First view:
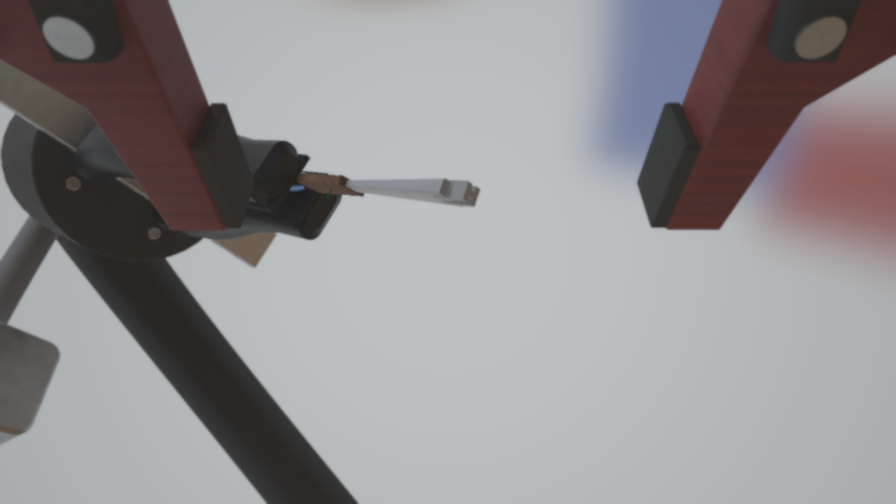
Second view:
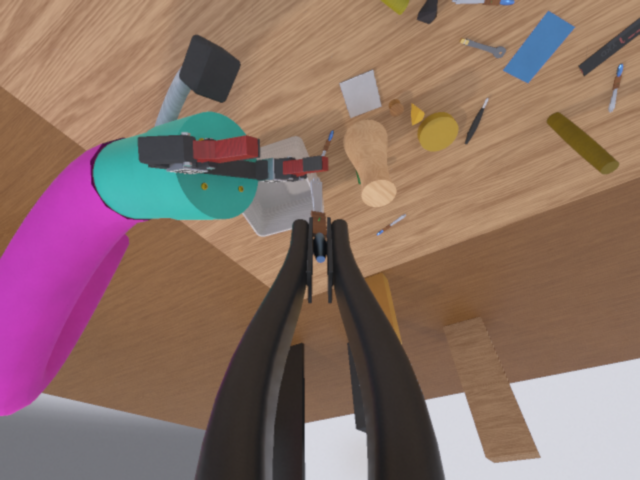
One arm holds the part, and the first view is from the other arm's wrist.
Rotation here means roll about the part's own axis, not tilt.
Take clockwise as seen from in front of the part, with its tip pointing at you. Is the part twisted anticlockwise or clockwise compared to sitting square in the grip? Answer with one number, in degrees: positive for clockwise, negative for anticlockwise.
-13
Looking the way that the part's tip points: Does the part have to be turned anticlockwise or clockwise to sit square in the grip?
anticlockwise
